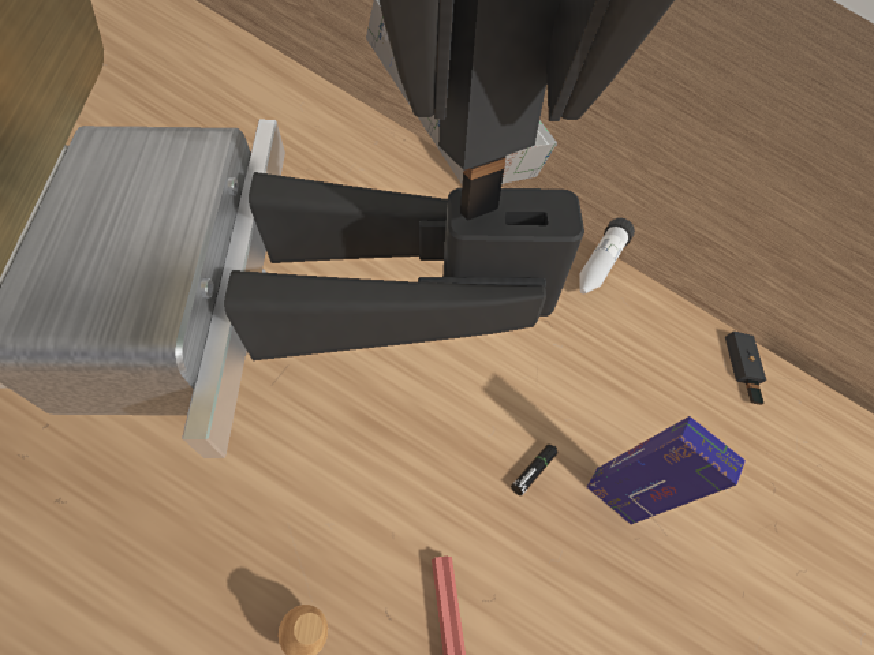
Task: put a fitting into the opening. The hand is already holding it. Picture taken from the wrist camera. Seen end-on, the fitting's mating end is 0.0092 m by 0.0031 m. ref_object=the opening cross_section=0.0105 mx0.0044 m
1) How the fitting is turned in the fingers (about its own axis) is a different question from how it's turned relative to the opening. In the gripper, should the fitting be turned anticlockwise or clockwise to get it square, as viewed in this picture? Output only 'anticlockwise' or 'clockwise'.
clockwise

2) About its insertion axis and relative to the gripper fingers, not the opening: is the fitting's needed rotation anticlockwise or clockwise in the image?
clockwise

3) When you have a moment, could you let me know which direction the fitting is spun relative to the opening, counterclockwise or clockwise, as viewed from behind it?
Counterclockwise

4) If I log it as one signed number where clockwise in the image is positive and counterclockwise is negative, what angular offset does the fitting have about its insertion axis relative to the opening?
-31°

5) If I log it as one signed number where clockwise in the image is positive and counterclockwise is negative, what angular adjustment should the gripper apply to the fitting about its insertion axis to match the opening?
31°

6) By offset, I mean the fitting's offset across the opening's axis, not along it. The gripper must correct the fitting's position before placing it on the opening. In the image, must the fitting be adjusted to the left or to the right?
To the right

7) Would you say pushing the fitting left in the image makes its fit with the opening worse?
Yes

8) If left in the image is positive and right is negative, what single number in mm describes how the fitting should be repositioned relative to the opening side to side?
-11.5 mm

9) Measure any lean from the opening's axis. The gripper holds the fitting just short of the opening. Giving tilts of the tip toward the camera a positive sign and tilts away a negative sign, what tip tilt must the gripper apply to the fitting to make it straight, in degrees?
-8°

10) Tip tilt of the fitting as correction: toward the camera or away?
As correction, the tip should be tilted 8° away from the camera.
